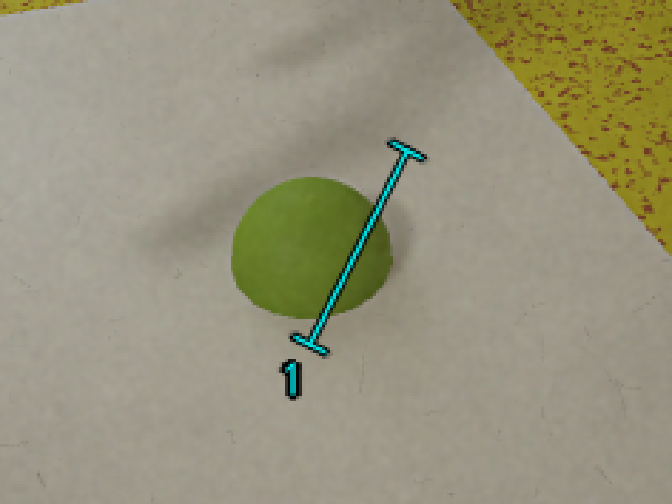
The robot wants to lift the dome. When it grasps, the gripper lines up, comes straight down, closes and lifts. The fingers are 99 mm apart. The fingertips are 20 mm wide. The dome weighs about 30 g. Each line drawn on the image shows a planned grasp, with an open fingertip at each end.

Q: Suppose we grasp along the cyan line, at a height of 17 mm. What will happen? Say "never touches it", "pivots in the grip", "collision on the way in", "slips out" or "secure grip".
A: slips out
